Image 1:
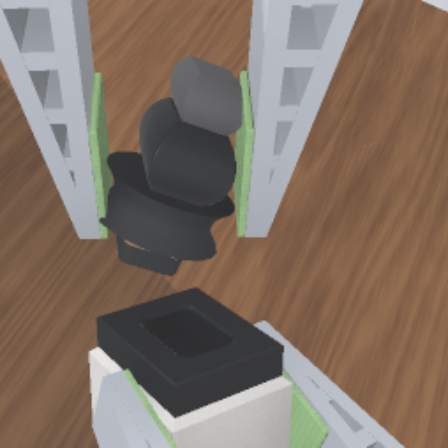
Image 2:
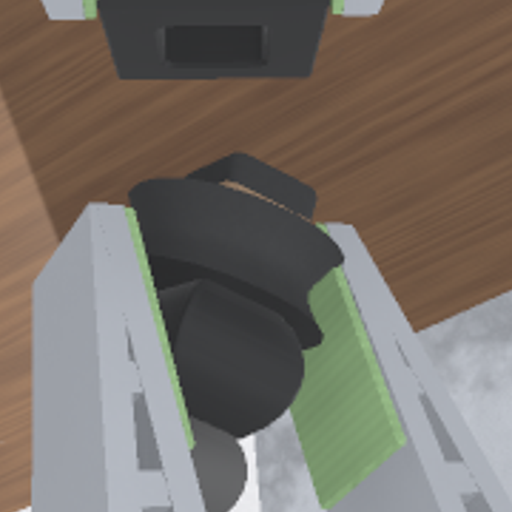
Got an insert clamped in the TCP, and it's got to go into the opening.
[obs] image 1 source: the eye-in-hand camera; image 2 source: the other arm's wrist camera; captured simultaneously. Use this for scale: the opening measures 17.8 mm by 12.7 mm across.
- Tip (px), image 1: (143, 251)
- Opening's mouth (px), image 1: (186, 329)
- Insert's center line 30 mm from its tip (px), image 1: (196, 119)
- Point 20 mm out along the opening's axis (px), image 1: (186, 241)
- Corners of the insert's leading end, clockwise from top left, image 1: (115, 227), (165, 242), (174, 277), (118, 261)
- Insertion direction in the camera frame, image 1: [0.01, 0.93, 0.37]
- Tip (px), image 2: (249, 183)
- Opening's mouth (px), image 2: (214, 48)
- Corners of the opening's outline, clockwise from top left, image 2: (159, 28), (268, 26), (263, 66), (165, 67)
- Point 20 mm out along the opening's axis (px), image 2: (216, 211)
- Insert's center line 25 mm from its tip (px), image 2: (186, 376)
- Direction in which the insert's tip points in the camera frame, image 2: [0.32, -0.81, 0.49]
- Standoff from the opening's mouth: 15.1 mm
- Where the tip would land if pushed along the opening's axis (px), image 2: (246, 68)
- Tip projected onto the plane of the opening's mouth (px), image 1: (145, 315)
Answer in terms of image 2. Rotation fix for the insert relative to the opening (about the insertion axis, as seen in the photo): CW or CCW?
CCW
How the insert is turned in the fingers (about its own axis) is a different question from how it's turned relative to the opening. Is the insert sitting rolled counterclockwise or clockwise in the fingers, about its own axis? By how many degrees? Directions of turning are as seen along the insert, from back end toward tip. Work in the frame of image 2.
Counterclockwise, 7 degrees
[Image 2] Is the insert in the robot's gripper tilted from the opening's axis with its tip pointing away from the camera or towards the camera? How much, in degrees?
Away, 12 degrees
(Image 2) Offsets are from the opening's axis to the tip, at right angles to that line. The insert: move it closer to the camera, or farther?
Closer
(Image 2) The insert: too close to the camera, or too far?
Too far
